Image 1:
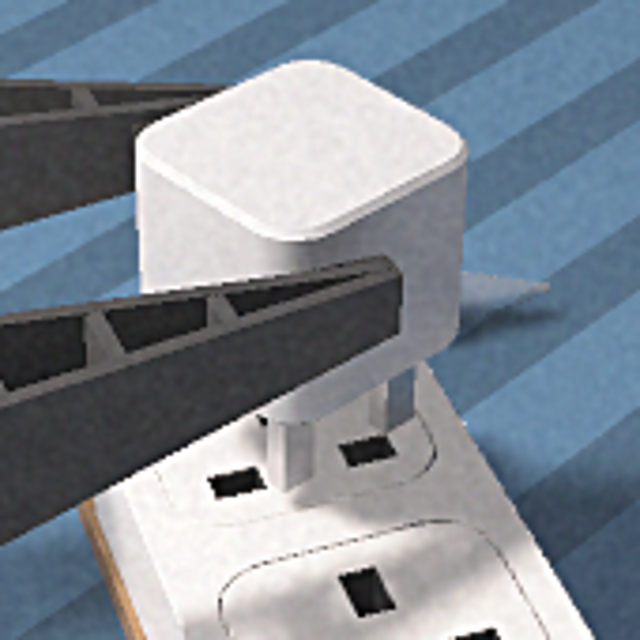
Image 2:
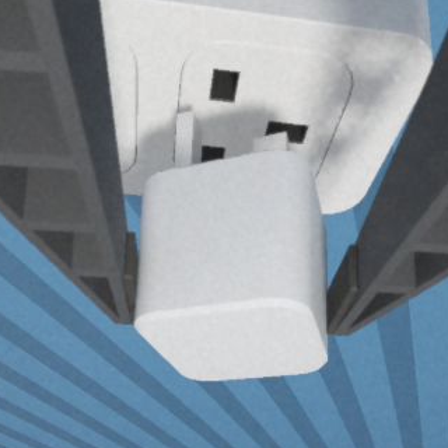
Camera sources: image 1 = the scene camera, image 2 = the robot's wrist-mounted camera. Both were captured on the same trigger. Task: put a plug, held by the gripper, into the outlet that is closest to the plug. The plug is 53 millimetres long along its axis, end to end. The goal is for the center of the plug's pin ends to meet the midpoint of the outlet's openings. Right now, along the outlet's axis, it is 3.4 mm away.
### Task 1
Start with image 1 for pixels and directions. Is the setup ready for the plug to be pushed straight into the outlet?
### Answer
No. Tilt the plug's rear end 3.2 deg left, pivoting on its tip. Roll it 25.0 deg clockwise, as seen from its rear end. Shift the plug 3 mm left and 3 mm away from the camera. Then guide it straight in.
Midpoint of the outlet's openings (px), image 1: (284, 431)
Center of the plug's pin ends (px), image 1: (300, 424)
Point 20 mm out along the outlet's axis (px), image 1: (277, 333)
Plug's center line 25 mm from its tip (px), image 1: (301, 297)
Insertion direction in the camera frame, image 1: [0.02, 0.76, 0.65]
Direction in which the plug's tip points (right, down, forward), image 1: [-0.04, 0.77, 0.64]
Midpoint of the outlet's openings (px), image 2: (256, 129)
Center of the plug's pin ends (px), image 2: (241, 145)
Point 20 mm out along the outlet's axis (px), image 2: (256, 199)
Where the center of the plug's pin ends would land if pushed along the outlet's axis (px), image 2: (241, 133)
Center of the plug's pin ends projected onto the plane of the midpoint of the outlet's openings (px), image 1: (301, 440)

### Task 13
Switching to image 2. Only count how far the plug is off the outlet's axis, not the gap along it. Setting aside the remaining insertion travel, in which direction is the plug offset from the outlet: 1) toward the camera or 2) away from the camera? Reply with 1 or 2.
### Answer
2

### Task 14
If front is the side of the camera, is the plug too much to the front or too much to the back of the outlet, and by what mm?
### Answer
Too much to the back, 1 mm.
